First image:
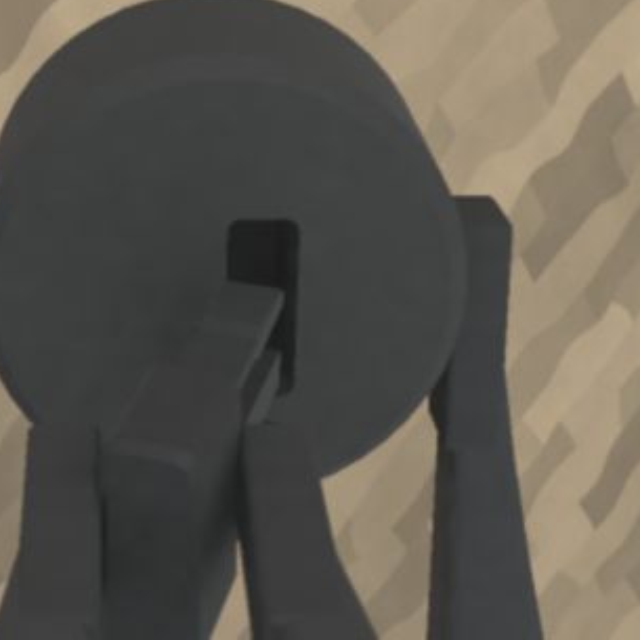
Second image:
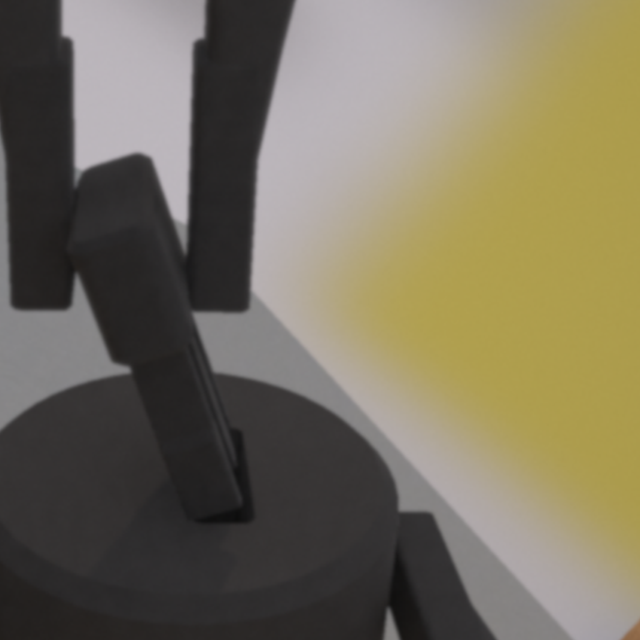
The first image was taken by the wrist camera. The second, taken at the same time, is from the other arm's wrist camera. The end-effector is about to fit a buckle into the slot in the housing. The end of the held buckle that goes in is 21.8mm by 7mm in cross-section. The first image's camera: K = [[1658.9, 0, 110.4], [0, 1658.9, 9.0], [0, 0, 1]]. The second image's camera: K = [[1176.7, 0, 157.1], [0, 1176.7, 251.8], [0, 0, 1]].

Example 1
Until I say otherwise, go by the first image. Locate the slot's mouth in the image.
(261, 309)
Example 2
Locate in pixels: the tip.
(250, 360)
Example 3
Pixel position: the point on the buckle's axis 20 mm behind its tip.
(205, 452)
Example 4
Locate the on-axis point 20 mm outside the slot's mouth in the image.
(278, 396)
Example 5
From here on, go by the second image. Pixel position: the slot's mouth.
(217, 472)
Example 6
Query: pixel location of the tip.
(210, 468)
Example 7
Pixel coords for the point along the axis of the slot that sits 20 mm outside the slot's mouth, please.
(223, 340)
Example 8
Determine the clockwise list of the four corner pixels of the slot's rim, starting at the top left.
(183, 426), (242, 427), (256, 524), (189, 523)
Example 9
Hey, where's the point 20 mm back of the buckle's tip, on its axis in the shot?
(163, 340)
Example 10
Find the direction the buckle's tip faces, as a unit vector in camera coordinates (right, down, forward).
[0.31, 0.87, 0.39]
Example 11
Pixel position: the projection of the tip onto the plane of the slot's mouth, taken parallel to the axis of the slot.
(209, 492)
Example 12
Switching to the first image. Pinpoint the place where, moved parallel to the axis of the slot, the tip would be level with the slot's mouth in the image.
(248, 345)
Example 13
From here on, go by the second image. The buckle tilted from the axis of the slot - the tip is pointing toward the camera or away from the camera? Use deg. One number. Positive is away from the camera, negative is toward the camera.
3
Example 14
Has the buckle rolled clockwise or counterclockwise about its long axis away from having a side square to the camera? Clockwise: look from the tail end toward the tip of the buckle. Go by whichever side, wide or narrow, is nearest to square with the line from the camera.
Clockwise
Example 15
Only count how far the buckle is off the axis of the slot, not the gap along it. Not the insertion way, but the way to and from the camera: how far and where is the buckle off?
5 mm too close to the camera
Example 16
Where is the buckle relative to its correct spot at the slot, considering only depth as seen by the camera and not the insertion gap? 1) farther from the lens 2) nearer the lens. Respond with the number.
2
